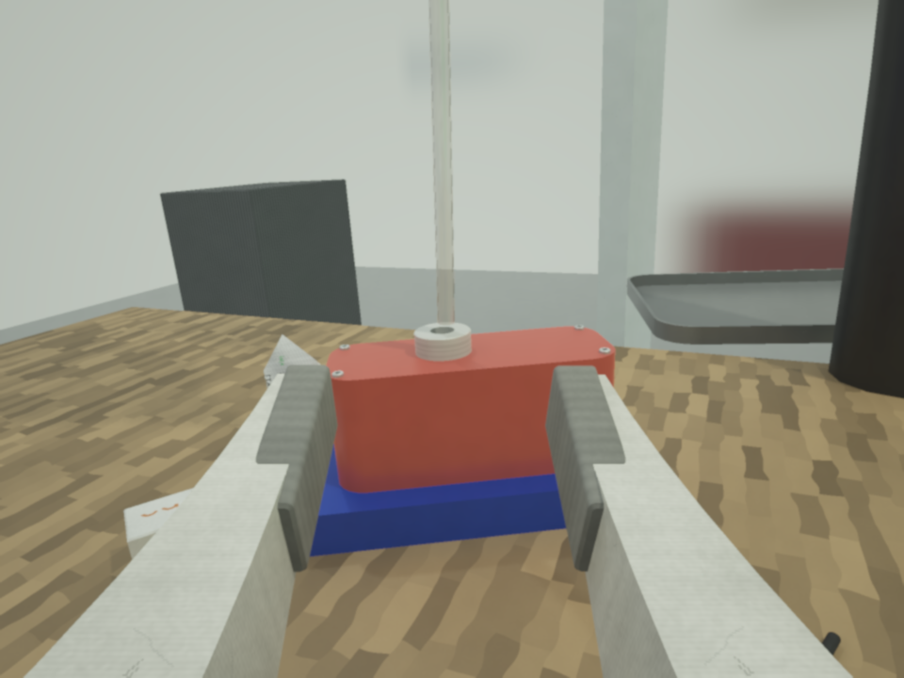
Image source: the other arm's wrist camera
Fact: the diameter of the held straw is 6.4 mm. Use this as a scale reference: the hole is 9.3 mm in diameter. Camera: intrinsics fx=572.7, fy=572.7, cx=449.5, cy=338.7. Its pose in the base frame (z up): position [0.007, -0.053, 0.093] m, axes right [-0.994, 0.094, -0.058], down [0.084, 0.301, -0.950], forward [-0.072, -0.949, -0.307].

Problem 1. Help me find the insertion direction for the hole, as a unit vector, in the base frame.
[0.00, 0.00, -1.00]
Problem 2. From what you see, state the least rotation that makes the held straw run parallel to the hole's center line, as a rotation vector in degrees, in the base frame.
[3, 2, 0]
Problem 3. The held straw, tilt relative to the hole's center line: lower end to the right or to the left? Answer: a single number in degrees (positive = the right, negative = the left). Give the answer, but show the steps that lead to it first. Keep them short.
Lower end at (446, 322)
50 mm back along its center line: (443, 183)
If it were straight, that would be at (437, 182)
The difference has a component of 5.4 px to the right
At about 2.93 px/mm, that's 5.4 / 2.93 = 1.8 mm
Its top leans asin(1.8 / 50) = 2° that way, so its lower end points to the left
Answer: -2
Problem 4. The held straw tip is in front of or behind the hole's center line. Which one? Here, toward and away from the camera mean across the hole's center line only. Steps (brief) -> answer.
Lower end at (446, 322), hole at (442, 330)
Gap along the axis ≈ 3.8 mm
Pushed straight in, it lands at (446, 332)
Its miss has a component of 2.4 px toward the viewer
Scale that way ≈ 0.78 px/mm
Offset = 2.4 / 0.78 = 3.1 mm
Answer: In front
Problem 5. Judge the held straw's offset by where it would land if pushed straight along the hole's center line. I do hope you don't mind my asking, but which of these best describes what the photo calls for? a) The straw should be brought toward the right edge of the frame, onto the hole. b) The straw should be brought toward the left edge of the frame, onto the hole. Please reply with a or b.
b
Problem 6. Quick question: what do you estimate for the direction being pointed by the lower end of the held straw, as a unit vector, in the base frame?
[0.03, -0.06, -1.00]
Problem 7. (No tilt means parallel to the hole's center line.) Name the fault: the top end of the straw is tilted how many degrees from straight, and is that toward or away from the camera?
3 degrees toward the camera
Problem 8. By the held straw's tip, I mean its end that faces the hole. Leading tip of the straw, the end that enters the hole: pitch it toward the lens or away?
Toward the lens
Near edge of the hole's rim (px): (442, 333)
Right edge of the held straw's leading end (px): (454, 322)
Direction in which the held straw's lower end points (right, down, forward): [0.02, 0.93, 0.36]
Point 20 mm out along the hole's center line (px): (438, 278)
